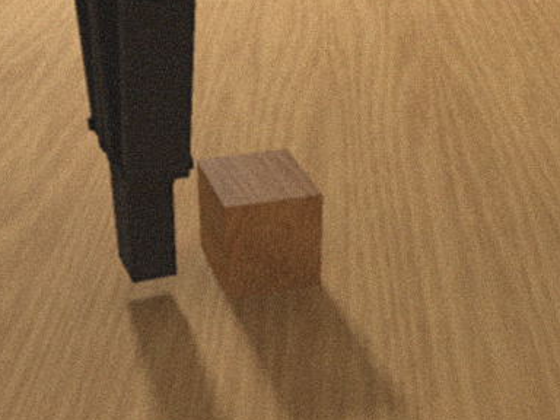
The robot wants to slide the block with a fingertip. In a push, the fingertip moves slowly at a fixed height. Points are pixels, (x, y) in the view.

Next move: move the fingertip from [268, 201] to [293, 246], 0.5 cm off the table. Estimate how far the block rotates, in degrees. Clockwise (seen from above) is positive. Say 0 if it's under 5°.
41
